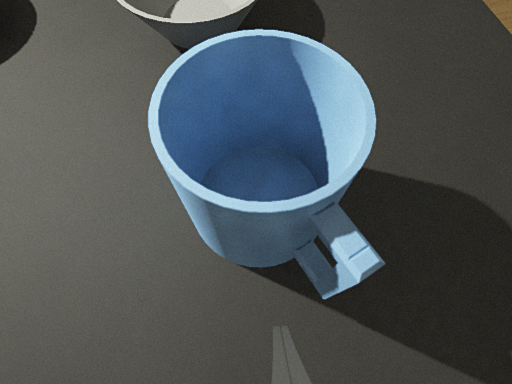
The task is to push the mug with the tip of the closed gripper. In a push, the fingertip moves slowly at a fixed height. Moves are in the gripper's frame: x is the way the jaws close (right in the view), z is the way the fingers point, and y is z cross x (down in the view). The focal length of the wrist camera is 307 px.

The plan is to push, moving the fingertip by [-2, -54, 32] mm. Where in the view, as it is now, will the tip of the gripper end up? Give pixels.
[266, 186]

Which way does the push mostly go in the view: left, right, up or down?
up

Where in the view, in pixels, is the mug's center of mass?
[265, 181]

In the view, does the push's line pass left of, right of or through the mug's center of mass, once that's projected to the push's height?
Through it

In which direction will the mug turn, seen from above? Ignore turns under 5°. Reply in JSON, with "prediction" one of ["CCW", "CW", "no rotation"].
{"prediction": "no rotation"}

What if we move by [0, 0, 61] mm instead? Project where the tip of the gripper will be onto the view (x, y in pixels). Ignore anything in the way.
[269, 276]

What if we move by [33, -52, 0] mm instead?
[368, 199]
